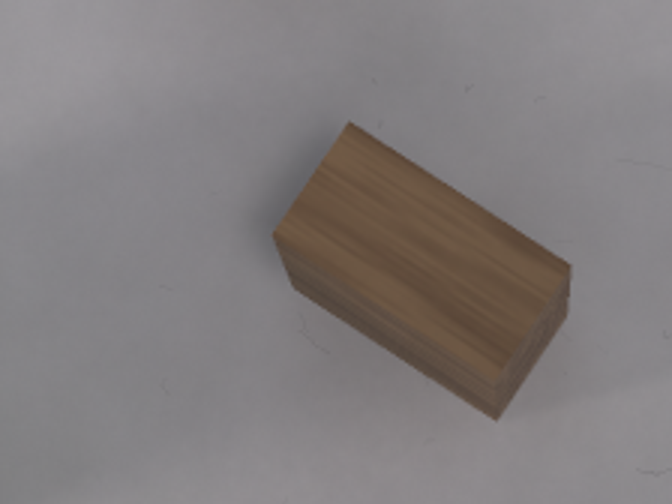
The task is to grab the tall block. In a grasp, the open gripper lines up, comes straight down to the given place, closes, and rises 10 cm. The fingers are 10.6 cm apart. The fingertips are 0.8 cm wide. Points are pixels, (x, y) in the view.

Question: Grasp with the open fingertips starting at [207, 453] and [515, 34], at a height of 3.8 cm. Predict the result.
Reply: It's held firmly, and lifts cleanly.
